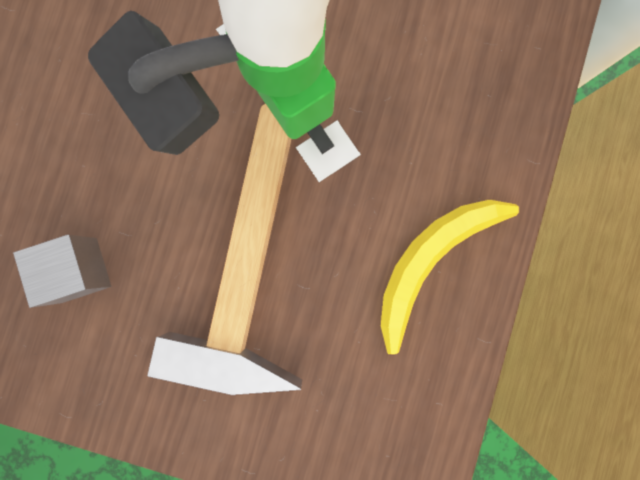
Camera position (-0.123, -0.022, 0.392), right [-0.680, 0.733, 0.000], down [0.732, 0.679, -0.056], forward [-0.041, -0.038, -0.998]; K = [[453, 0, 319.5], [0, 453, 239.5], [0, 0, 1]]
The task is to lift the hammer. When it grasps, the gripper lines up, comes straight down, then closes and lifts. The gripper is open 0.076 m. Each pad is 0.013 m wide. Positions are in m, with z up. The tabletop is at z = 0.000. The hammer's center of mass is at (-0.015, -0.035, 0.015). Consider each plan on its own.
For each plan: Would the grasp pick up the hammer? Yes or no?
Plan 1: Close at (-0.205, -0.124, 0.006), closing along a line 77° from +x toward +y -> No
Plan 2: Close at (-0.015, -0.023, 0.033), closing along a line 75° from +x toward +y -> No
